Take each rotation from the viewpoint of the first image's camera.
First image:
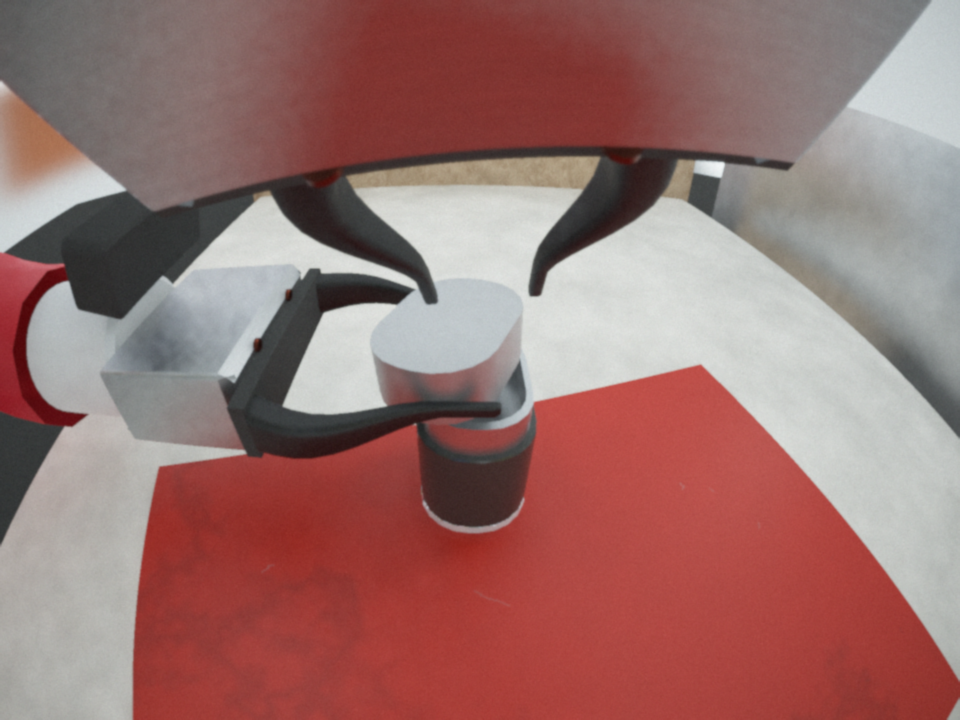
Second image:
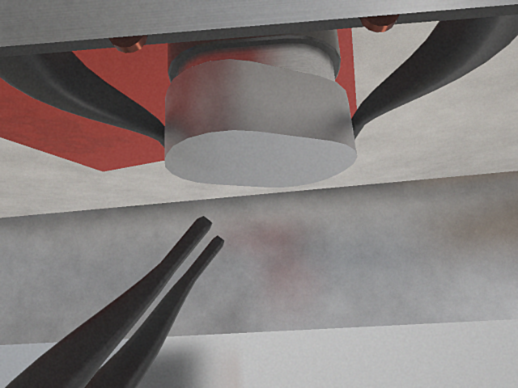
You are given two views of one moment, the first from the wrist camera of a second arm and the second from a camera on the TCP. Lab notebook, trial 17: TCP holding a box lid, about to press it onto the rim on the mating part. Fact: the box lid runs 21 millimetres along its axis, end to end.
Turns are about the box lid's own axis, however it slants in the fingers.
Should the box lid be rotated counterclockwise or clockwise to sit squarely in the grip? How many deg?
25° counterclockwise
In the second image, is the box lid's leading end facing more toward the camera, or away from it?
away
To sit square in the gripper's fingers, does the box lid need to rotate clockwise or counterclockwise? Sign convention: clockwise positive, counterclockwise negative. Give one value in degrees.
-25
